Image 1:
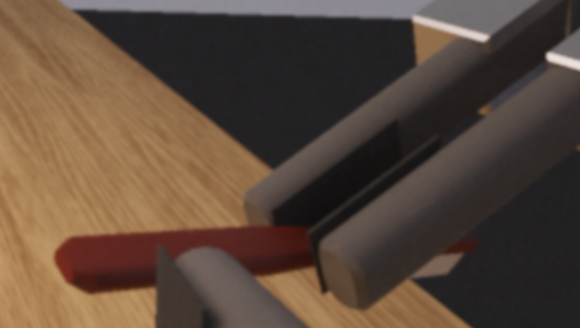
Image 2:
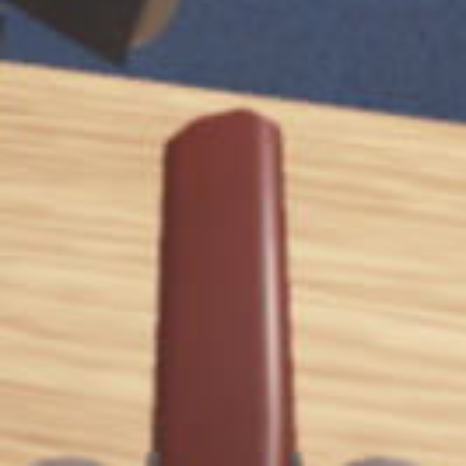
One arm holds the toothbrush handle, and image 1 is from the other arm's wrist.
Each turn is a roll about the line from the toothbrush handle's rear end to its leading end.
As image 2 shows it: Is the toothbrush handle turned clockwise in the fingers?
no

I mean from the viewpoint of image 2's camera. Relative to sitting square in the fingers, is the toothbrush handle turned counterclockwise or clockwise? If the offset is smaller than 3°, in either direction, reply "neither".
counterclockwise

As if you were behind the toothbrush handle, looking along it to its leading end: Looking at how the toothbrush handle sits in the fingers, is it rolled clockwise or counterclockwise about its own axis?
counterclockwise
